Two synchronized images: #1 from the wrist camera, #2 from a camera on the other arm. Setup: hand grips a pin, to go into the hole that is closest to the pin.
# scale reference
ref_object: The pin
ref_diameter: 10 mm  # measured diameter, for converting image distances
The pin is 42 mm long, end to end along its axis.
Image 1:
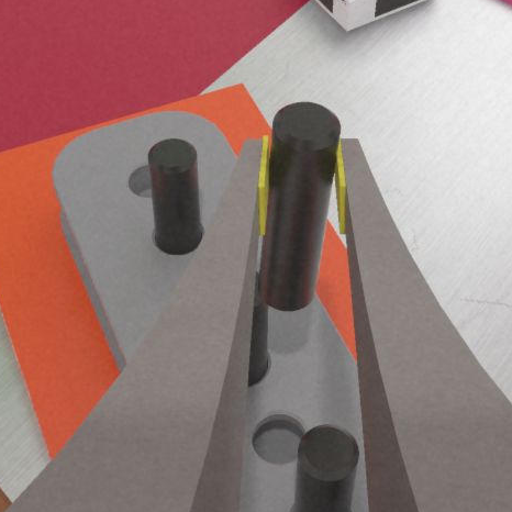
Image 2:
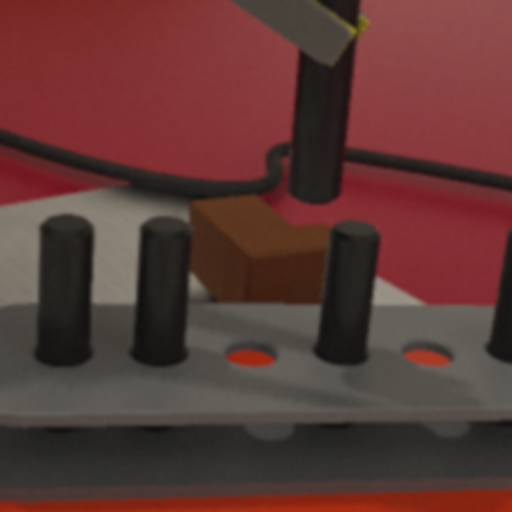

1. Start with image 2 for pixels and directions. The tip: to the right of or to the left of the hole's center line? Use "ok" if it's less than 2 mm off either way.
right
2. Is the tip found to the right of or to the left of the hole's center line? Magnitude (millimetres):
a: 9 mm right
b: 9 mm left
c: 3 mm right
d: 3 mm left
a
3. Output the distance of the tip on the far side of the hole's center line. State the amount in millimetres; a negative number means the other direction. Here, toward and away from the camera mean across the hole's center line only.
-3
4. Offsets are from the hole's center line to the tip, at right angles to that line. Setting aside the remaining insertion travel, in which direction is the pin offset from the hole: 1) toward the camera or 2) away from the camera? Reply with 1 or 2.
1
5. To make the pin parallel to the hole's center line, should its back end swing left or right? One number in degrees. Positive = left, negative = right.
-1
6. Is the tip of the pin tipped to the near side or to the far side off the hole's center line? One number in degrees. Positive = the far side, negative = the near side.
3
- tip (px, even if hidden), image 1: (286, 291)
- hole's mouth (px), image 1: (279, 437)
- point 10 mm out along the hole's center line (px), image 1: (280, 410)
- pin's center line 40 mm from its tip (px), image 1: (306, 129)
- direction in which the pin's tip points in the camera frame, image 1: [-0.11, 0.70, 0.71]
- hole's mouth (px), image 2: (251, 351)
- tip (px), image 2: (313, 196)
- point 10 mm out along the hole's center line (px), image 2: (255, 305)
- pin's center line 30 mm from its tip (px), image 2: (328, 37)
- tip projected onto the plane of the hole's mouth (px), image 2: (295, 362)
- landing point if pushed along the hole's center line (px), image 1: (282, 394)
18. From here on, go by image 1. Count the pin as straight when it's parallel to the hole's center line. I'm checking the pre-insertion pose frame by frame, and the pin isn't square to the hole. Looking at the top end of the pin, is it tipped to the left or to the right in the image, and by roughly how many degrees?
To the right, about 3°
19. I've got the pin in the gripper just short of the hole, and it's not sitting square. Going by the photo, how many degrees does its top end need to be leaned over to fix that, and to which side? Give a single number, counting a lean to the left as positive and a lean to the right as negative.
3°
